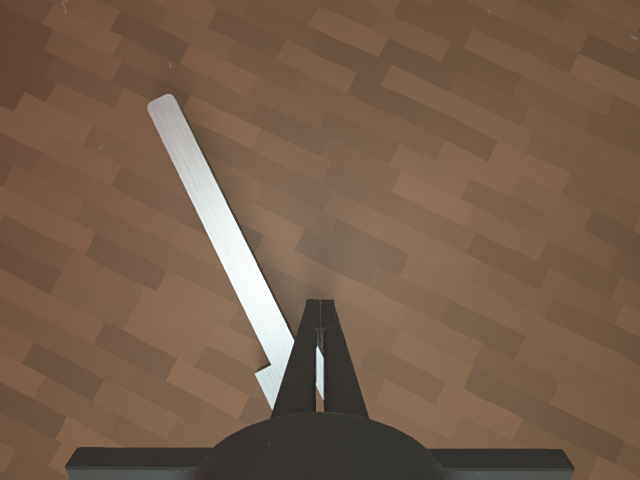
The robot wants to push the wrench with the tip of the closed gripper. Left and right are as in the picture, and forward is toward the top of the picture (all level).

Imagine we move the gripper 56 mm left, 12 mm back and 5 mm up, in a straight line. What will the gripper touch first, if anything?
The wrench

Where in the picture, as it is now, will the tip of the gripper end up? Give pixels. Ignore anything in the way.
[199, 335]

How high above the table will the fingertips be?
9 mm
